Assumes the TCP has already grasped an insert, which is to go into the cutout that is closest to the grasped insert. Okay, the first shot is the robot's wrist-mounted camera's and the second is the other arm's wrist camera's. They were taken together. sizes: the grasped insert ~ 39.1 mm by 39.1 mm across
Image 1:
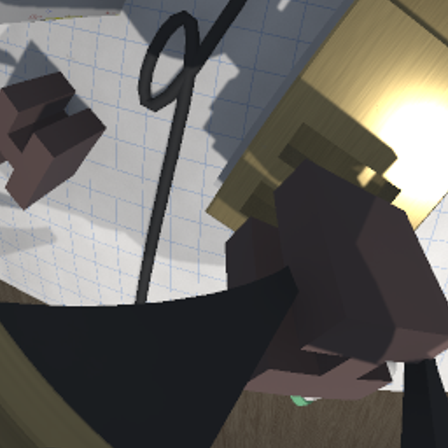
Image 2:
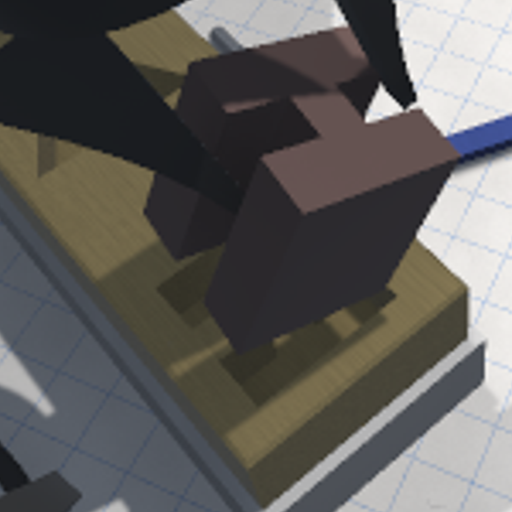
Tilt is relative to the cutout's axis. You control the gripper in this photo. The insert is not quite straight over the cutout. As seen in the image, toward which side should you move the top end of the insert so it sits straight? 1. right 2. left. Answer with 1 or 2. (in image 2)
2

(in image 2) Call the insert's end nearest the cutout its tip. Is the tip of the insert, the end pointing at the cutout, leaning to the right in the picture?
No

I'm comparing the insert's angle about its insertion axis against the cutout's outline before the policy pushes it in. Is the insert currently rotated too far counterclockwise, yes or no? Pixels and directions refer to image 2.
No.

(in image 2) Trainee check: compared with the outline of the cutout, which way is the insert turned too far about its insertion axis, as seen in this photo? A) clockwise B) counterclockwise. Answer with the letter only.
A

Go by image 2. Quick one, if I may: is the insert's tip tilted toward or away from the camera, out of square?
Toward

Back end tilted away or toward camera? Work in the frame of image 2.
away

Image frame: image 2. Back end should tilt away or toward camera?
toward
